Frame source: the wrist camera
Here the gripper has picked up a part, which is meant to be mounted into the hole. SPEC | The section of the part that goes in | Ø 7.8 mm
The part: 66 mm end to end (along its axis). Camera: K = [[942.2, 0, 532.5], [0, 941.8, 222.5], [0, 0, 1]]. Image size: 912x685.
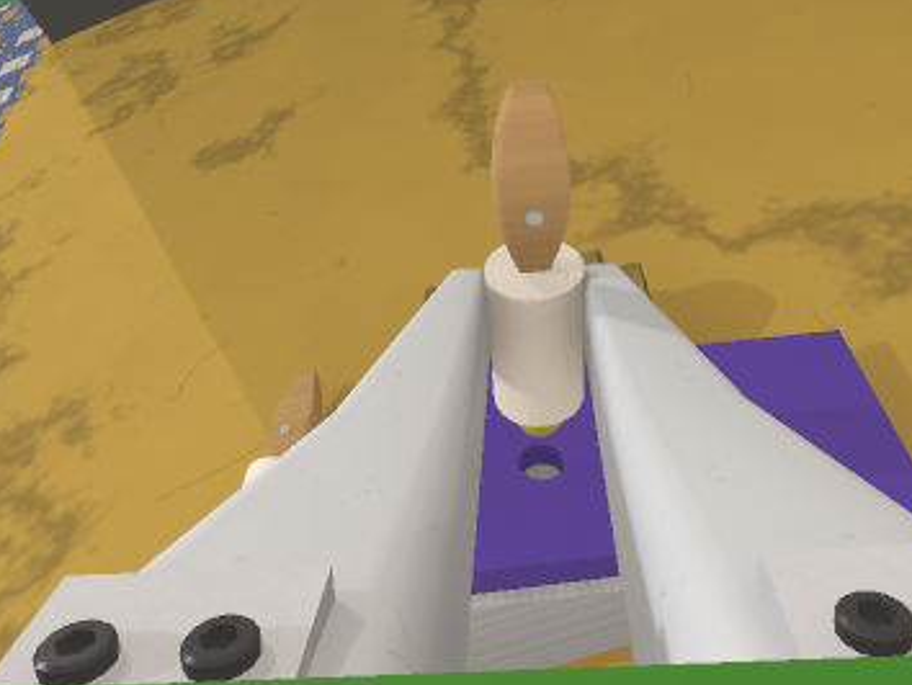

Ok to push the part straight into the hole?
Yes. It's lined up and straight, so push it straight in.
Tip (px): (540, 420)
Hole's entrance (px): (541, 460)
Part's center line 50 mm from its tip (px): (531, 182)
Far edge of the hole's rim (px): (540, 442)
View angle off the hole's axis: 40 degrees
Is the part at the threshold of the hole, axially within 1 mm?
No
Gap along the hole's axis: 10.7 mm
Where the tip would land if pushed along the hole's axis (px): (541, 460)
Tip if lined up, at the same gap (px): (540, 419)
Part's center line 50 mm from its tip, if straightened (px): (531, 182)
